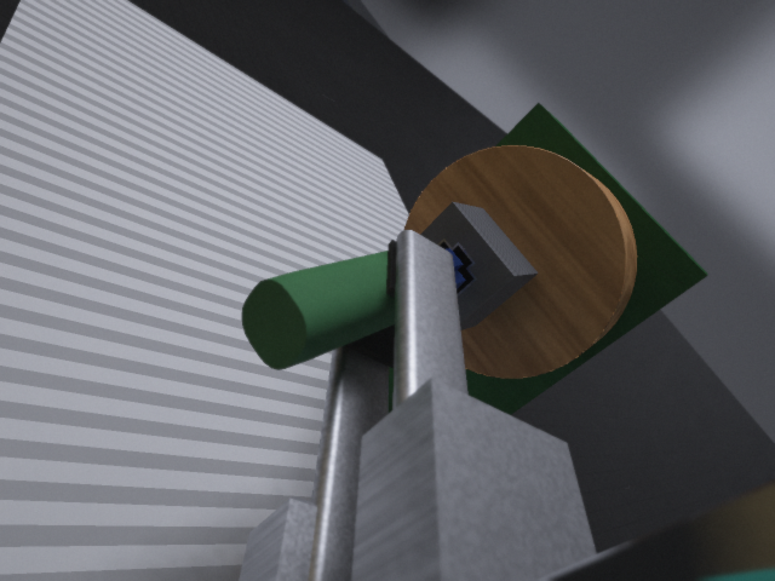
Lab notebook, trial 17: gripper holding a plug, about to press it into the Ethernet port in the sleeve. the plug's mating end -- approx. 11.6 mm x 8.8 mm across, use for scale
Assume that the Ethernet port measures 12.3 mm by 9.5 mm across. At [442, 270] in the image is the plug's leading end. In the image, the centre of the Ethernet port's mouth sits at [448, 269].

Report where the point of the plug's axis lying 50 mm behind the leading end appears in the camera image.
[297, 317]
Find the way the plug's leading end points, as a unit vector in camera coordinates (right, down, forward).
[0.58, -0.19, 0.79]
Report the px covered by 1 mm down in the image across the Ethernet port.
4.0
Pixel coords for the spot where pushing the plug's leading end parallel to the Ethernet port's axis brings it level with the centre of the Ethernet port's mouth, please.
[448, 270]
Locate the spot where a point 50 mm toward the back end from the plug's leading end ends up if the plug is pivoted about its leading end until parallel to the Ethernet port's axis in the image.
[312, 277]
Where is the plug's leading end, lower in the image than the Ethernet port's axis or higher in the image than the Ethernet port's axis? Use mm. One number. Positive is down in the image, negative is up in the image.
0
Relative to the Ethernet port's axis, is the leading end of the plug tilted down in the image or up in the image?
up
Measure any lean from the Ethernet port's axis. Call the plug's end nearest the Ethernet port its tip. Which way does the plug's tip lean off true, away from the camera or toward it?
Toward
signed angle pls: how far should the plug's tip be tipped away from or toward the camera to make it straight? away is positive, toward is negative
+5°
